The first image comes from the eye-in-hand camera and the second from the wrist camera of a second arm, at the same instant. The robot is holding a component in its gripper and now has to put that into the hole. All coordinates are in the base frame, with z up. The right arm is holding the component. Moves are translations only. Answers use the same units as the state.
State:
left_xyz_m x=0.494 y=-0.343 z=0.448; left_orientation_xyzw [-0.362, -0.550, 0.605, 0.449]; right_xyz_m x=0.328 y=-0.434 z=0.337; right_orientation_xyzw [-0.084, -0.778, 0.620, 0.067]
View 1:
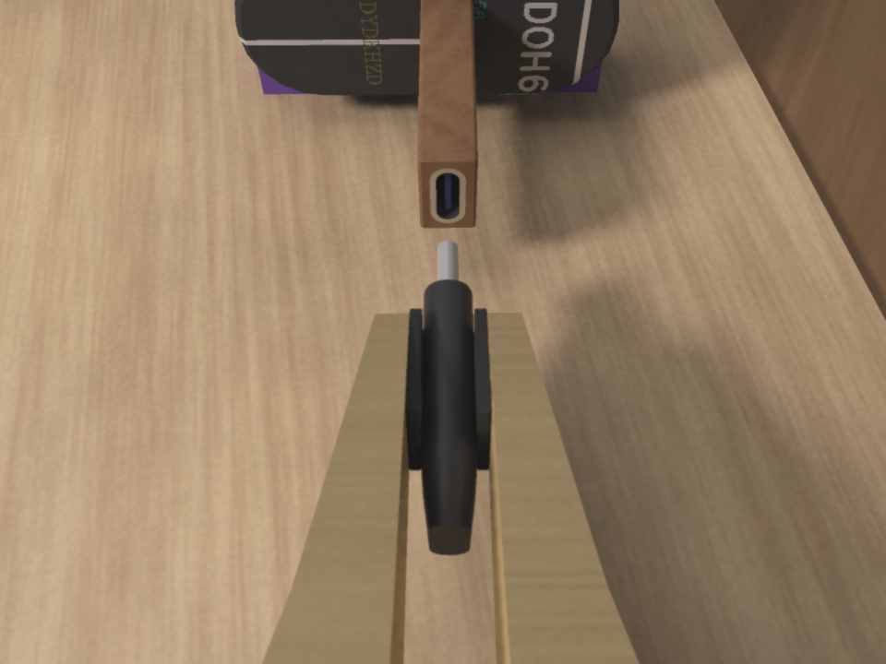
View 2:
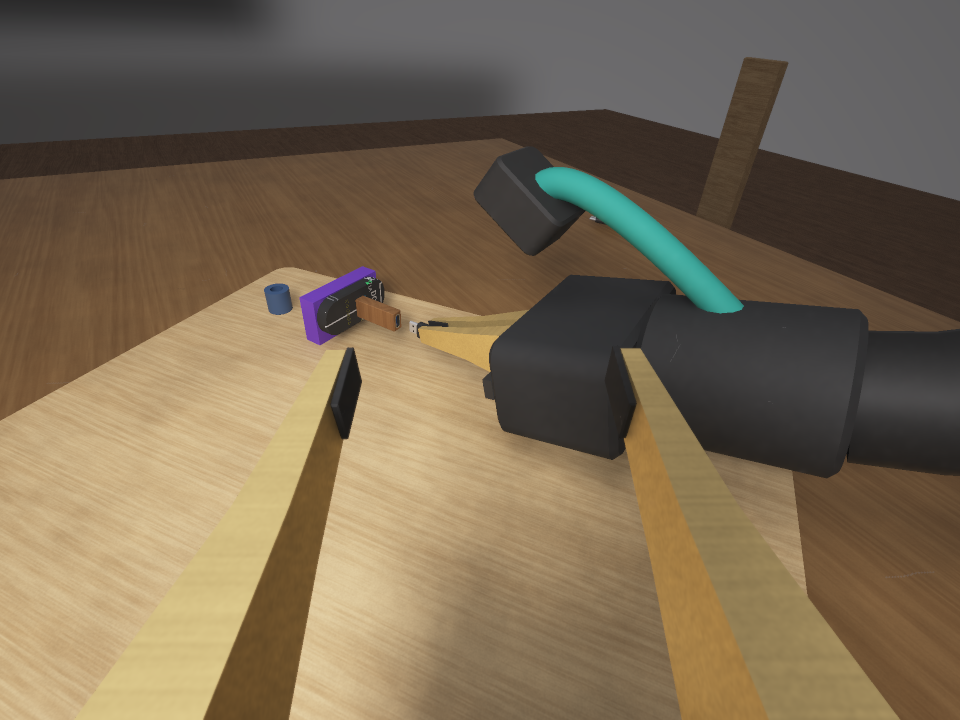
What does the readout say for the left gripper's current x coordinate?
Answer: 0.494 m
